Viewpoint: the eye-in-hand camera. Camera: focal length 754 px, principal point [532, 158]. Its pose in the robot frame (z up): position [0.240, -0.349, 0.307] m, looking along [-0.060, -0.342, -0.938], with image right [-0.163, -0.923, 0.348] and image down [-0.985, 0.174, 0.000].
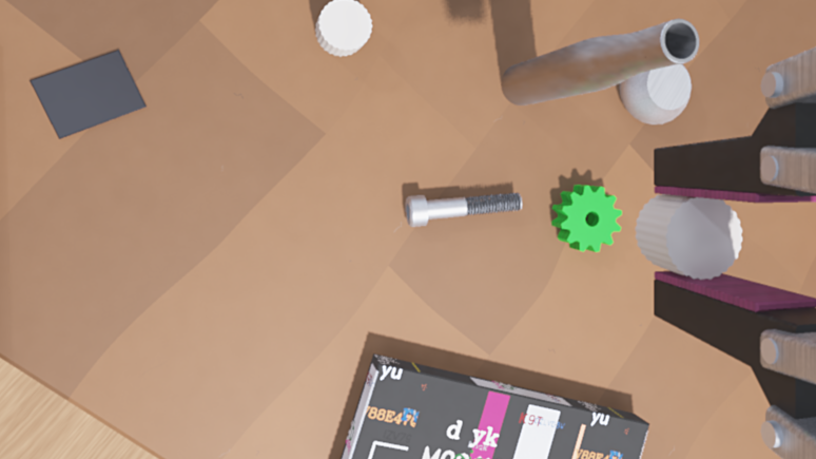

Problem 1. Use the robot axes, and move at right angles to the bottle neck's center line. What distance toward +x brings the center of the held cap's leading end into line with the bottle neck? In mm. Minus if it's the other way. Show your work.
Move toward the bottom of the picture ≈ -49.2 mm, along [-0.99, 0.11, 0.00]
Move further from the camera ≈ 12.7 mm, along [-0.11, -0.99, 0.00]
x: -49.2 × -0.99 + 12.7 × -0.11 = 47.3 mm
Answer: 47.3
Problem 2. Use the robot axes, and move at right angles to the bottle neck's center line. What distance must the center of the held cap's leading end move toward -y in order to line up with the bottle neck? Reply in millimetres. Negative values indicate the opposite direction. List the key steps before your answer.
Move toward the bottom of the picture ≈ -49.2 mm, along [-0.99, 0.11, 0.00]
Move further from the camera ≈ 12.7 mm, along [-0.11, -0.99, 0.00]
y: -49.2 × 0.11 + 12.7 × -0.99 = -18.0 mm
Answer: 18.0
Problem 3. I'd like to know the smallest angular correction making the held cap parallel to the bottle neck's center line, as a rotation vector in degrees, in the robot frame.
[5, -1, 0]
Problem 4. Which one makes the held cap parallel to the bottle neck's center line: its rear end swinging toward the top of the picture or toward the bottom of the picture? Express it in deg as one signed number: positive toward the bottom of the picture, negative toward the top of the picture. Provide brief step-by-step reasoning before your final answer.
Leading end at [670, 230]
10 mm back along its center line: [688, 234]
If it were straight, that would be at [692, 233]
The difference has a component of 0.1 px toward the top of the picture
At about 4.16 px/mm, that's 0.1 / 4.16 = 0.0 mm
Its rear end leans asin(0.0 / 10) = 0° that way
Answer: 0
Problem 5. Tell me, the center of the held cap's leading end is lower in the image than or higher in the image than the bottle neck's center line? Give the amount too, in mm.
Lower, 49.2 mm
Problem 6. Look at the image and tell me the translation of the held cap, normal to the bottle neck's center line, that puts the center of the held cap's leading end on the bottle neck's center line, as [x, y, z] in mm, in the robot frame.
[47.5, -18.0, 0.0]
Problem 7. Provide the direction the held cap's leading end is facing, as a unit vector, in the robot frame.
[-0.01, -0.10, -1.00]
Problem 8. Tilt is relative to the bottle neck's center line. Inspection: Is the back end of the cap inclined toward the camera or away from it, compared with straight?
The back end is inclined 6° toward the camera.
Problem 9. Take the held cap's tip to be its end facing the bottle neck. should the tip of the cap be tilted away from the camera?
no
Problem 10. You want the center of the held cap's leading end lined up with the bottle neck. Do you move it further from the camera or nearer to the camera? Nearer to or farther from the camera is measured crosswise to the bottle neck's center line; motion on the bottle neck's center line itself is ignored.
Further
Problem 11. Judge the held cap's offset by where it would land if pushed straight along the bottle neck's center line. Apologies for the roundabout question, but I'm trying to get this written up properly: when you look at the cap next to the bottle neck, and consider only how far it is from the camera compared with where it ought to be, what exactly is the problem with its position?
It's too close to the camera
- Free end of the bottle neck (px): [680, 40]
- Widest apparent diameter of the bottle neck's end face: 45 px
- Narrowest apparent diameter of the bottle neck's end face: 38 px
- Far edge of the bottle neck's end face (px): [699, 40]
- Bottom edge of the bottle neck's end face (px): [681, 63]
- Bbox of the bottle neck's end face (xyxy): [661, 18, 699, 63]
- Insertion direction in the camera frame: [-0.35, 0.00, 0.94]
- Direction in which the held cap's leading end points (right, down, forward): [-0.26, 0.00, 0.97]
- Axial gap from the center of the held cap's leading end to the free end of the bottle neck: 10.7 mm
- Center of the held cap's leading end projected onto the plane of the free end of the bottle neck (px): [649, 226]
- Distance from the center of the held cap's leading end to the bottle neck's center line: 50.8 mm
